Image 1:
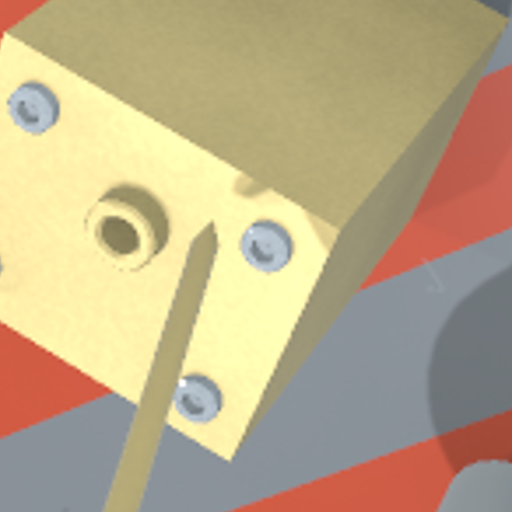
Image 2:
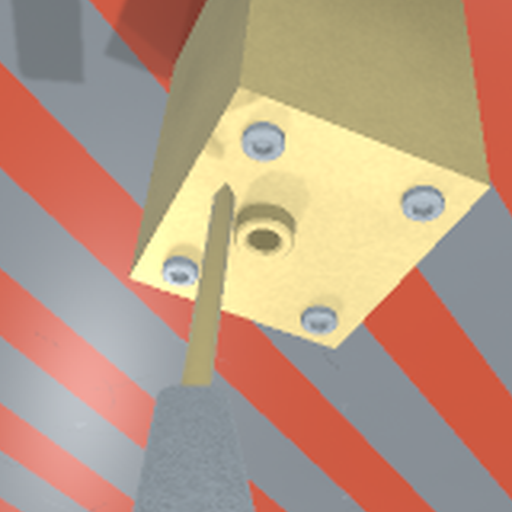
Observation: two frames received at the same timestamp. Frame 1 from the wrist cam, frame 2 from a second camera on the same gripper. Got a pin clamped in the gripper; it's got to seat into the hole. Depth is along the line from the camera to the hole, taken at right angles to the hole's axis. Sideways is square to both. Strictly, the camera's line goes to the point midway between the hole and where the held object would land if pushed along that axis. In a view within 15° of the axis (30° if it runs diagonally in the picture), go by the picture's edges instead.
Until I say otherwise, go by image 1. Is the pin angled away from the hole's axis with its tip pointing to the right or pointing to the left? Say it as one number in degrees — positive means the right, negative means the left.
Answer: -14

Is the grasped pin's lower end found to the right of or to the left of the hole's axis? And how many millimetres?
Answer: Right, 5.3 mm

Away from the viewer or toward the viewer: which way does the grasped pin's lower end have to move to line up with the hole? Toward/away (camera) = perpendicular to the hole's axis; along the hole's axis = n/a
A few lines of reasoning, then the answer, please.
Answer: Image 1: tip at (212, 222), hole at (117, 237)
Image 2: tip at (226, 183), hole at (263, 242)
Let g be the gap along the axis, d the offset away from image 1's camera, and s the offset to the right in image 1
s ≈ 5.3 mm
In image 1 it looks -6.7 mm out along the axis: 0.69 g + 0.72 d - 0.01 s = -6.7
In image 2 it looks -4.8 mm across the axis (right is positive): 0.78 d + 0.62 s = -4.8
Solving: g = 1.2 mm, d = -10.4 mm
Final answer: Away
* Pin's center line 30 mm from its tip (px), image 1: (143, 438)
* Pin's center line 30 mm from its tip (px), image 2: (202, 340)
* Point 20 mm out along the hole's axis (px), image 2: (251, 379)
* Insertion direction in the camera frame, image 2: [0.12, -0.73, 0.68]
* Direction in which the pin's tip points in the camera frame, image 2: [0.10, -0.49, 0.87]
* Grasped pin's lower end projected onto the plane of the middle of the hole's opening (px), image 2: (227, 177)
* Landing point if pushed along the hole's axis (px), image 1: (217, 216)
